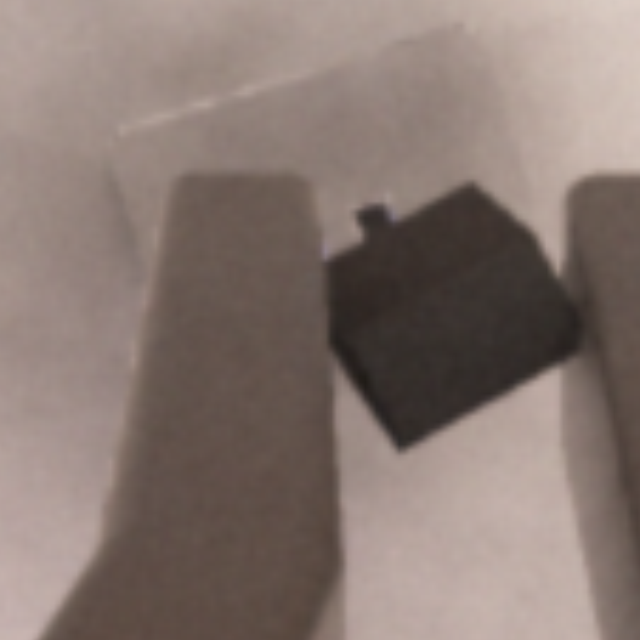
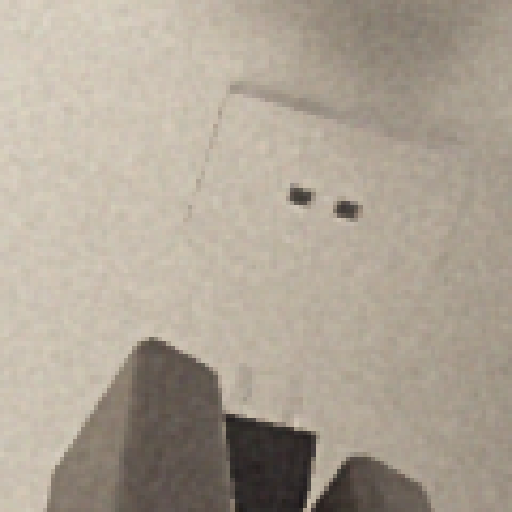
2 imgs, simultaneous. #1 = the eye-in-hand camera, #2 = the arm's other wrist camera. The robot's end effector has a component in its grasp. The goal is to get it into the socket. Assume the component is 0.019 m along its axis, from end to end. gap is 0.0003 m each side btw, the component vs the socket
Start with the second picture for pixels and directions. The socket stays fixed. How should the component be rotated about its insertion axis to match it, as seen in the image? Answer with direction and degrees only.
clockwise 10 degrees
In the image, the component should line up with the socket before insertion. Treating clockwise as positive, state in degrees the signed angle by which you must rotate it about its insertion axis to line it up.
+10°
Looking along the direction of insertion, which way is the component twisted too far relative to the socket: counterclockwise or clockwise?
counterclockwise
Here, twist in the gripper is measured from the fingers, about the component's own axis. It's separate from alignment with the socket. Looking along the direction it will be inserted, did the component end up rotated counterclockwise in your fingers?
Yes
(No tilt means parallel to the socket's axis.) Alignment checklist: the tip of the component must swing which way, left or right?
left
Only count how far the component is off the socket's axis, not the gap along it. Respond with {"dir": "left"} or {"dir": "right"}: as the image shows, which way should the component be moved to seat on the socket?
{"dir": "right"}
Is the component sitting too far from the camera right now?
Yes
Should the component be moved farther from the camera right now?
No
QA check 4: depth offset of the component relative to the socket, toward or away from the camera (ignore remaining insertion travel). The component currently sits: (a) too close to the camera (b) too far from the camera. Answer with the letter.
b
